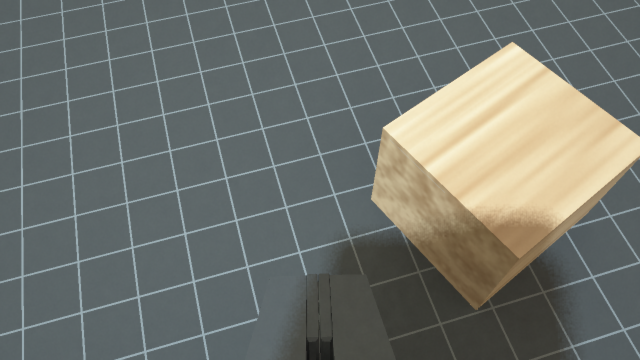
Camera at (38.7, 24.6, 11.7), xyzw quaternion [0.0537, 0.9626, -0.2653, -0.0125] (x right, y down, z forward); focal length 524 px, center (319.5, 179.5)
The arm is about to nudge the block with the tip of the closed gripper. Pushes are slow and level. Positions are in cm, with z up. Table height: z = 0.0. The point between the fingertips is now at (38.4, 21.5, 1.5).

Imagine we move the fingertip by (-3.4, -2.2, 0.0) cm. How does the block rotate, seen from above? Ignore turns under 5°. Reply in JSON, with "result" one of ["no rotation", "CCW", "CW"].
{"result": "no rotation"}

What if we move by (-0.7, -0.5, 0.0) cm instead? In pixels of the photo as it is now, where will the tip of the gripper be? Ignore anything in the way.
(352, 281)
